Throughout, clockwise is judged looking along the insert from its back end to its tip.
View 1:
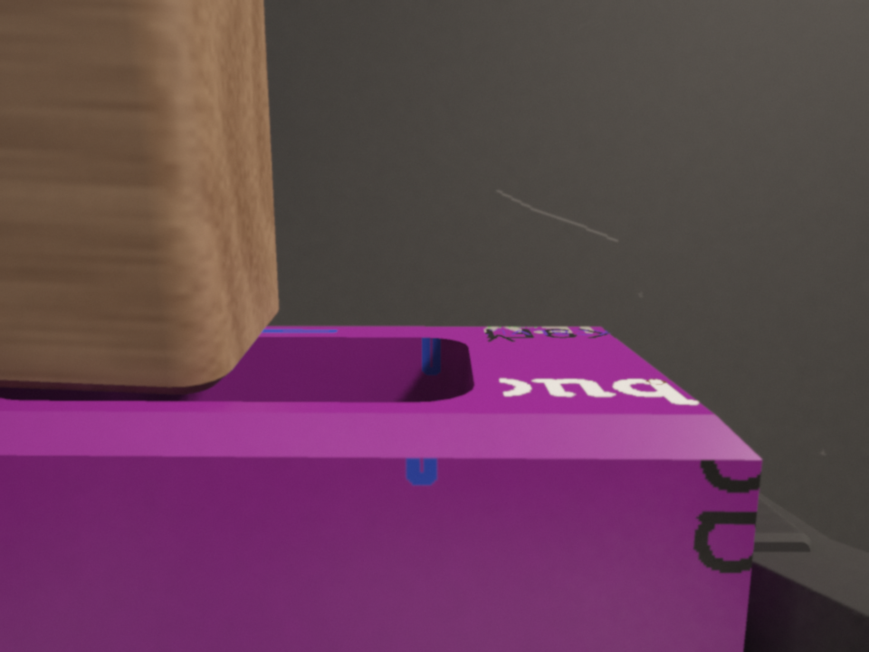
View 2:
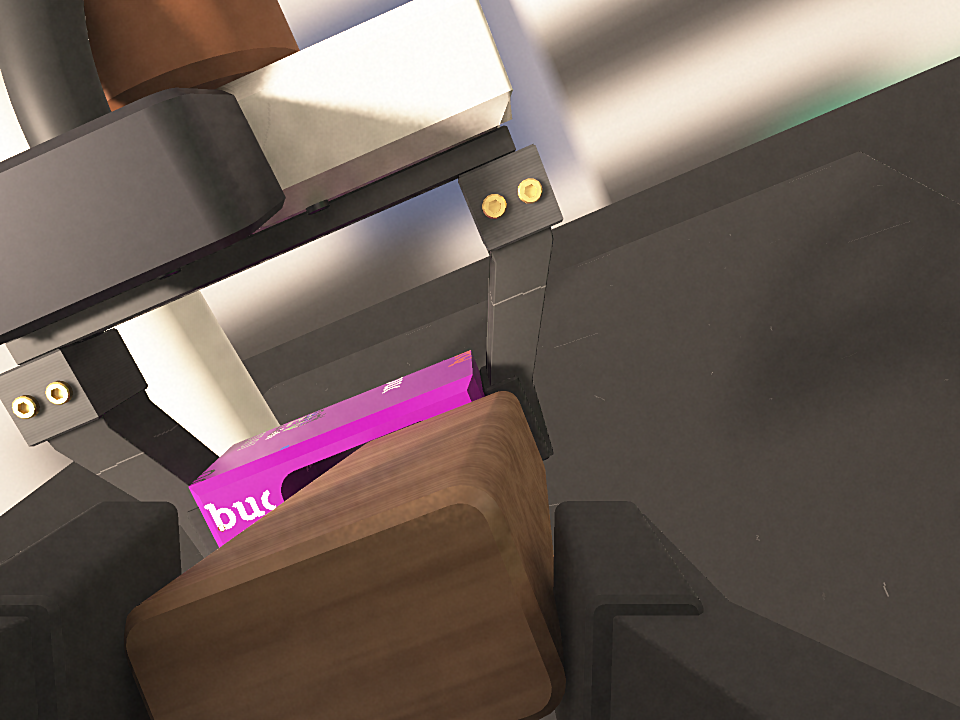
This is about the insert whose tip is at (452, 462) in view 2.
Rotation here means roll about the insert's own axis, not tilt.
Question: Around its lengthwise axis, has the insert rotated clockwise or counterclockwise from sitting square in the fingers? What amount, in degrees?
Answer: 21.7° counterclockwise
